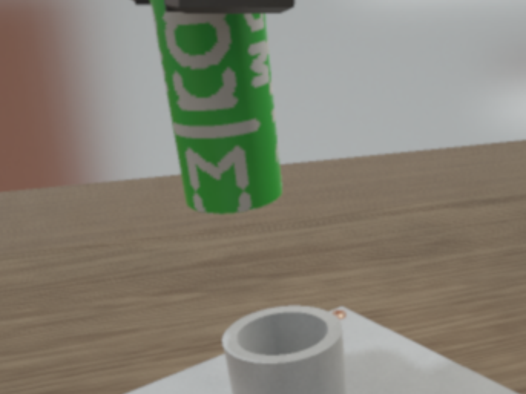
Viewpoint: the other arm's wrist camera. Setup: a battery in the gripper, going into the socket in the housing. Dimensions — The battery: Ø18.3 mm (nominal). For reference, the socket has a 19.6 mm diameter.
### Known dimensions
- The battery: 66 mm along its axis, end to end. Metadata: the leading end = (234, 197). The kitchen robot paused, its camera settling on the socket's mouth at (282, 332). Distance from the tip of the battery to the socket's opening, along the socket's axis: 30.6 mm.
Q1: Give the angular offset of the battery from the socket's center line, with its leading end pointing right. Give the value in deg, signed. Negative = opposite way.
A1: -1
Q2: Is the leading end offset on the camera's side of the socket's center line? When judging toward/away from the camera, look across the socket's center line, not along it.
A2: Yes
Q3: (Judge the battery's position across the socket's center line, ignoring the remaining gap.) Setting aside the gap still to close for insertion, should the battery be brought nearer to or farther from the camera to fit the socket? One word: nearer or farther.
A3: farther
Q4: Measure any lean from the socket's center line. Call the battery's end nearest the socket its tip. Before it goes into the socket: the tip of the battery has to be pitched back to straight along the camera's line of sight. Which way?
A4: Toward the lens
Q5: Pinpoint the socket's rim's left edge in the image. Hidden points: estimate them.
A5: (236, 338)
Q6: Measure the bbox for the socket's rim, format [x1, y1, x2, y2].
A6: [236, 312, 328, 355]
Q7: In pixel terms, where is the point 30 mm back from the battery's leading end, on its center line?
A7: (210, 22)
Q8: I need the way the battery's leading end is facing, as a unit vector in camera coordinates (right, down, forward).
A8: [0.09, 0.84, 0.53]
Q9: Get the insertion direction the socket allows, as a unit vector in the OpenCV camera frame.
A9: [0.11, 0.87, 0.48]
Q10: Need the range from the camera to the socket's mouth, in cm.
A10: 14.3 cm
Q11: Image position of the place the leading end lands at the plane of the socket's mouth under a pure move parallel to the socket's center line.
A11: (256, 339)
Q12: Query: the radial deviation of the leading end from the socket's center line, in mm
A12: 6 mm
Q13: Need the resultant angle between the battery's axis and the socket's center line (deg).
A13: 4 degrees
